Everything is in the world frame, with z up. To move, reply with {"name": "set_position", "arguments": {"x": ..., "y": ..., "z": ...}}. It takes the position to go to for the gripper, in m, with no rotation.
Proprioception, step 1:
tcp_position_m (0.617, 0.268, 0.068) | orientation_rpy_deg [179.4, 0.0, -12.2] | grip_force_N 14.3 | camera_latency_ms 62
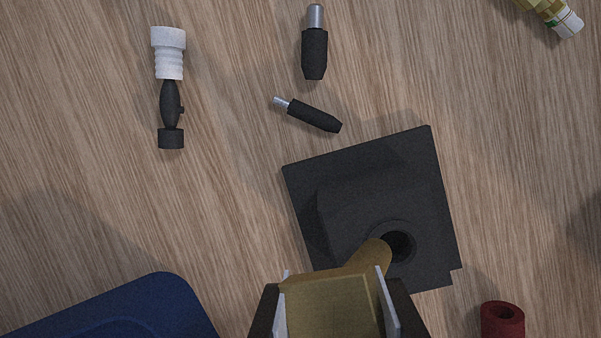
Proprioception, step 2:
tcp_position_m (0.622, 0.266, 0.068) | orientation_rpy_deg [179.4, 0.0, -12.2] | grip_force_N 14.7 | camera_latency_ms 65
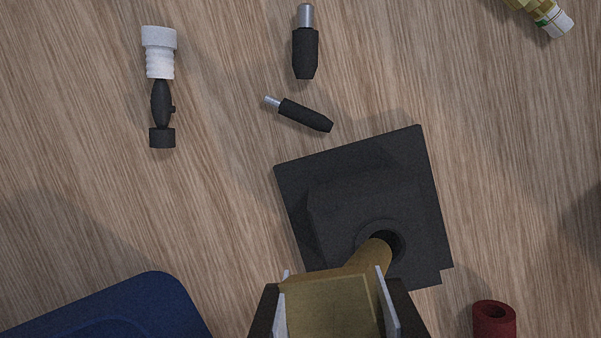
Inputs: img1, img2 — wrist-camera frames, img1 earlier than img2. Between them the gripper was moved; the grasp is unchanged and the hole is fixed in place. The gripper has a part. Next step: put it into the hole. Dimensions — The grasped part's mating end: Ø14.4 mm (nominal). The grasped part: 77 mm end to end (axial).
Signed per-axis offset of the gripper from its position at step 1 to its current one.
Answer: (0.005, -0.002, 0.000)
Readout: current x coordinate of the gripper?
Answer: 0.622 m
